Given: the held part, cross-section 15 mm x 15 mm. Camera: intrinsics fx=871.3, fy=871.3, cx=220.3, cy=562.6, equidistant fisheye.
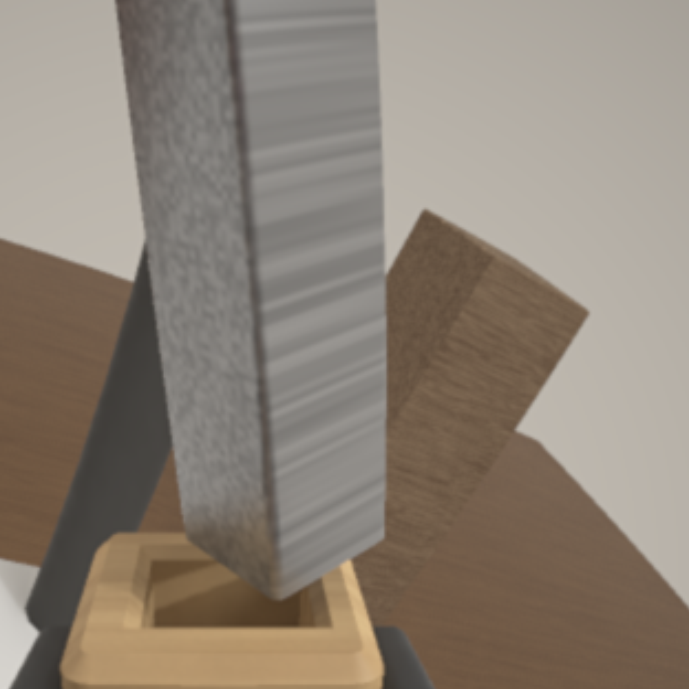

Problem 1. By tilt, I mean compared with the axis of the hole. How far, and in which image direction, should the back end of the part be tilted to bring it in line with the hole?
5° to the right

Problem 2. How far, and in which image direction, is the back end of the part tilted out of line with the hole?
5° to the left

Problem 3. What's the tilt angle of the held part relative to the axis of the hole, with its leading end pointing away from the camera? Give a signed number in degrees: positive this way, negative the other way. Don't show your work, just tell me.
12

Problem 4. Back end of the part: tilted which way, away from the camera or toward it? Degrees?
Toward the camera, 12°

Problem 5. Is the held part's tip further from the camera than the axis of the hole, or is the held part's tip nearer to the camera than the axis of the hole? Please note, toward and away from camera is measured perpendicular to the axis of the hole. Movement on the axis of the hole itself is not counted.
further

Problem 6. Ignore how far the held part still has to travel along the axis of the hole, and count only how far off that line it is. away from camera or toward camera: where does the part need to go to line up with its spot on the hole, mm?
toward camera, 1.3 mm
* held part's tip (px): x=284, y=535
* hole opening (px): x=227, y=582
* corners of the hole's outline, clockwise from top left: x=151, y=548, x=302, y=548, x=317, y=621, x=138, y=621
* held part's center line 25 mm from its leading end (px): x=268, y=302
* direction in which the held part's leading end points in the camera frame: [0.09, 0.79, 0.60]
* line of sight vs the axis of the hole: 64°
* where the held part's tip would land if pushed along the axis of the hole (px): x=282, y=577
